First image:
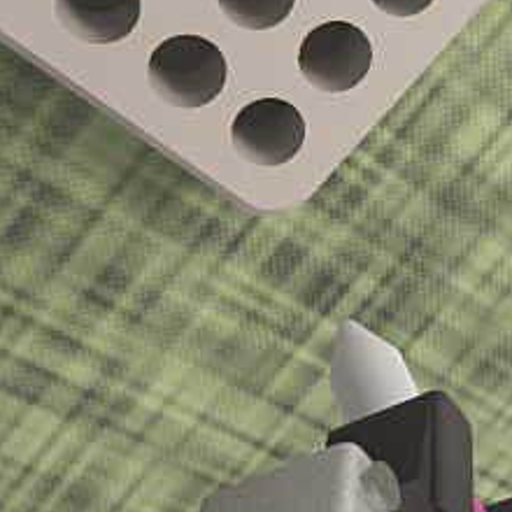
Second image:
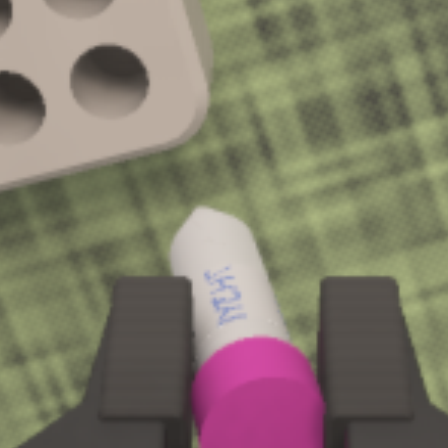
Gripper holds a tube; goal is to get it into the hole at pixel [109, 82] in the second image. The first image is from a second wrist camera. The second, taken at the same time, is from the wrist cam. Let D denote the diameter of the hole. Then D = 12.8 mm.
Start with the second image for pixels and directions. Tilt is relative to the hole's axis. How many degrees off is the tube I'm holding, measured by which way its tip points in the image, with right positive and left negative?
-10.5°

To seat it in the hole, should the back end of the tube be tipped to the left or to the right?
left

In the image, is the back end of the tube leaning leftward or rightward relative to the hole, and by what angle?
Rightward, 10.5°

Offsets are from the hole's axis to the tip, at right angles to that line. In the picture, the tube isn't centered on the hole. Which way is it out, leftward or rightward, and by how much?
Rightward, 17.0 mm

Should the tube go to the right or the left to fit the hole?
It should go to the left.

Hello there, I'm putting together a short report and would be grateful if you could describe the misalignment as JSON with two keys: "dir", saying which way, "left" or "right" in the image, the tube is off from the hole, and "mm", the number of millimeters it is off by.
{"dir": "right", "mm": 17.0}
